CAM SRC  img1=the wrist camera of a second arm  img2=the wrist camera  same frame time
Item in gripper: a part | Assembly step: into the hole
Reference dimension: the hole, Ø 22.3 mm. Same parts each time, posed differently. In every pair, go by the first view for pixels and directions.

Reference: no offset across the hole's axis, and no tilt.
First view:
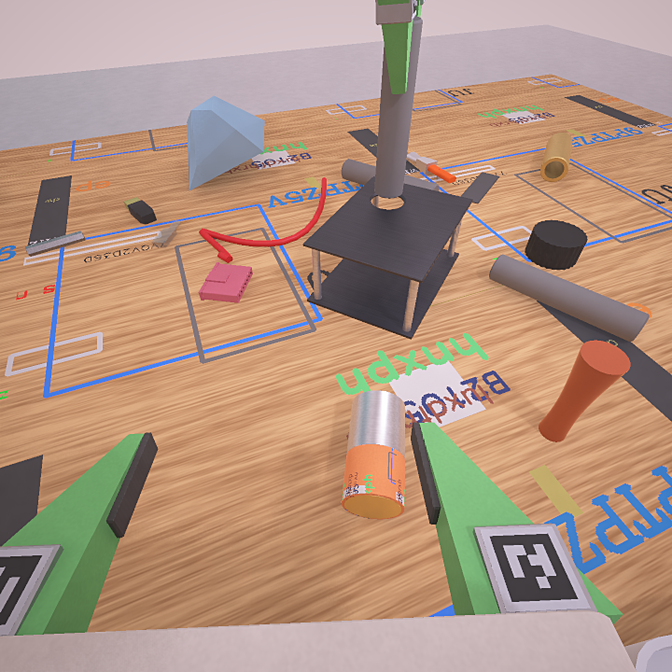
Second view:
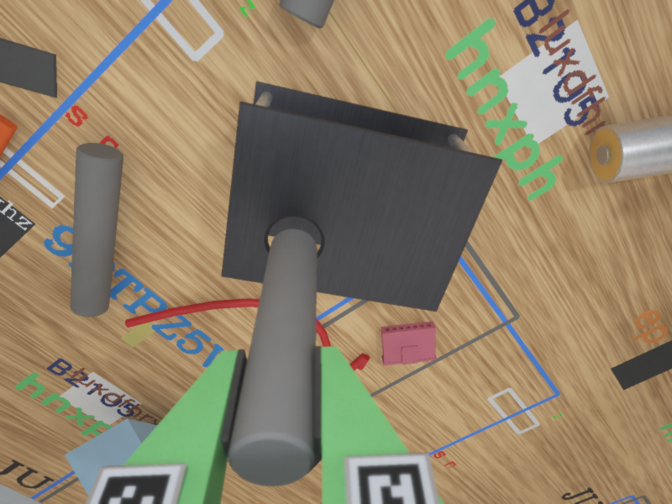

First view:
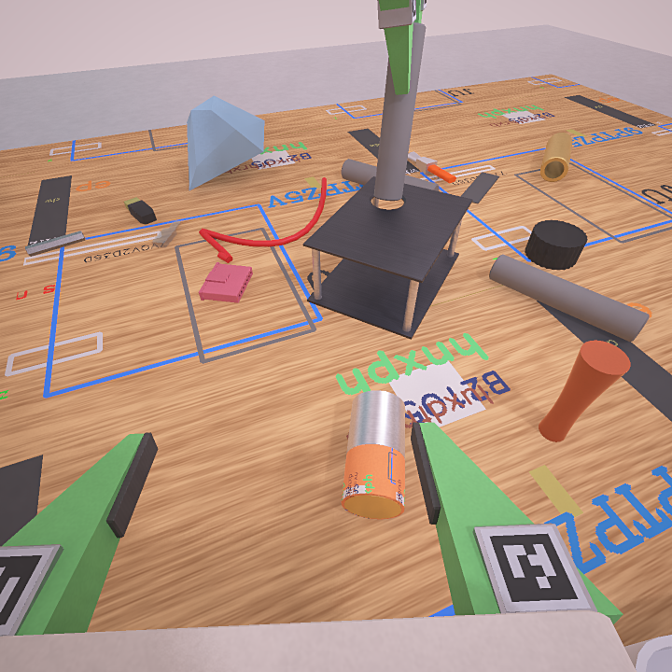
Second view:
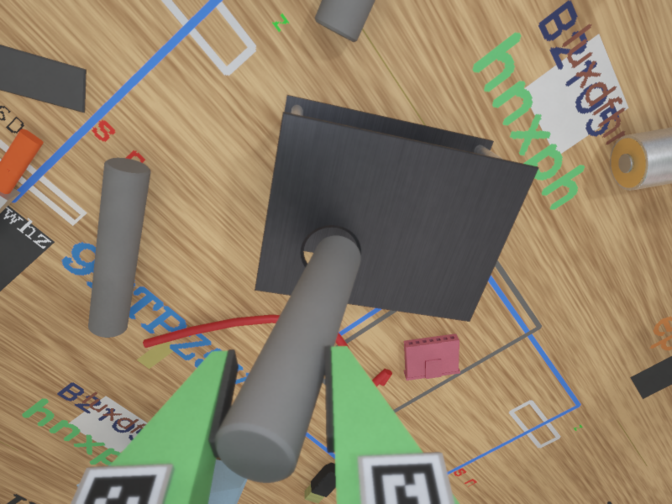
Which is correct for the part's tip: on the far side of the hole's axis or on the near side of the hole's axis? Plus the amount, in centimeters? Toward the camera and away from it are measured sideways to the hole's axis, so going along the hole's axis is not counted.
near side, 0.29 cm
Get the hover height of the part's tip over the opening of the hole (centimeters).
0.30 cm

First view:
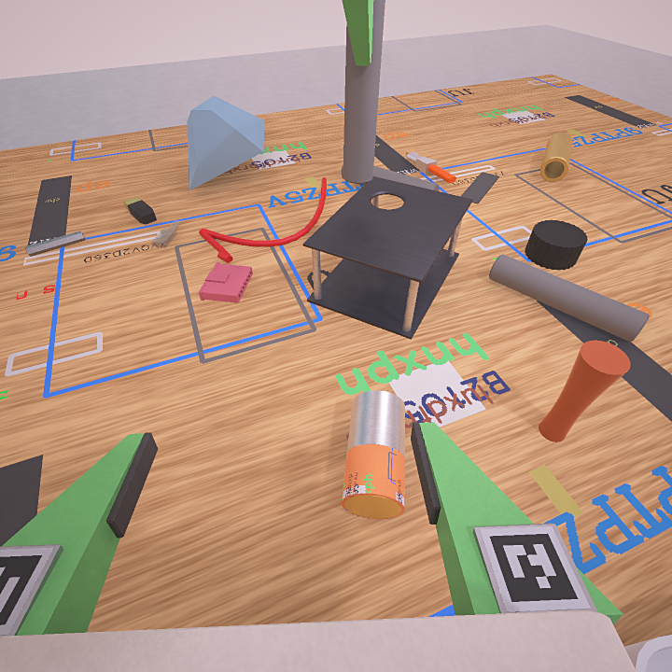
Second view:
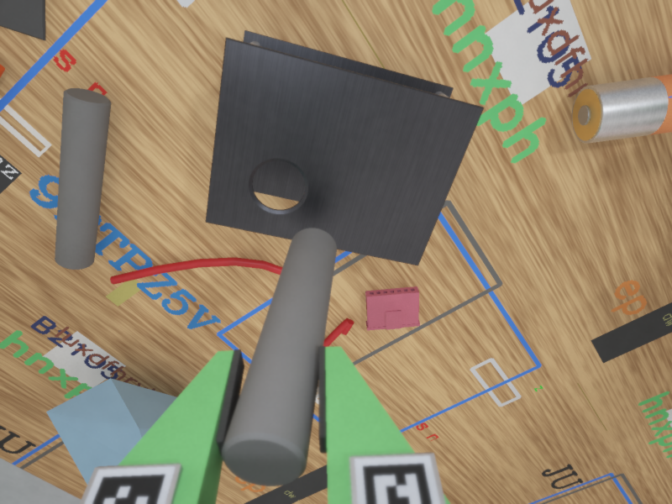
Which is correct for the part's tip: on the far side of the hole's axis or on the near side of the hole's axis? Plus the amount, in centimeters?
near side, 1.16 cm
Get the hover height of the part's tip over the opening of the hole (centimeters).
1.94 cm

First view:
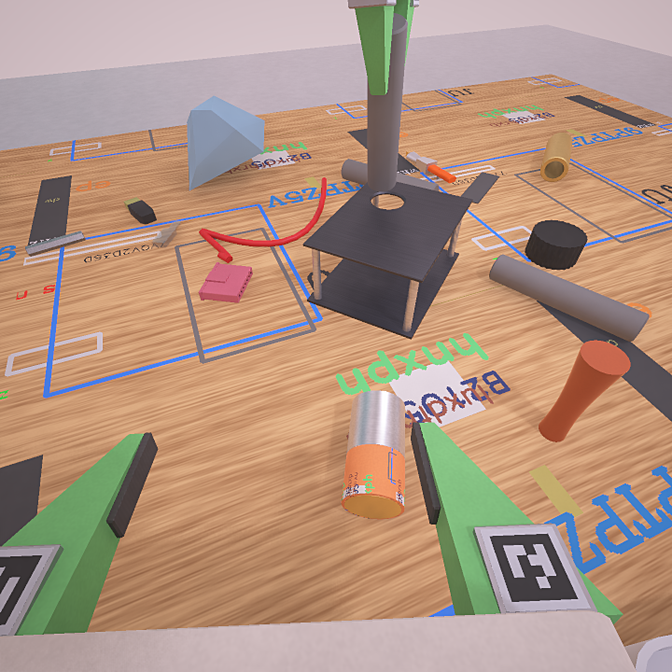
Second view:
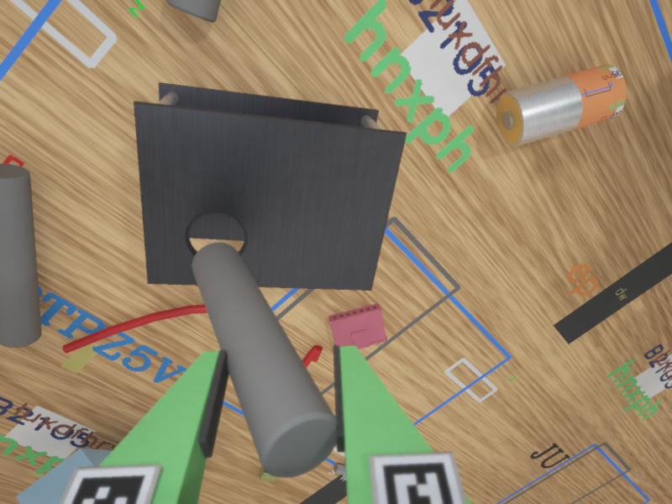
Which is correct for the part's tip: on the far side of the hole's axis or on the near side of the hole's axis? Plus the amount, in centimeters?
far side, 0.12 cm
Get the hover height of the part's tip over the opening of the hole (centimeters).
1.13 cm
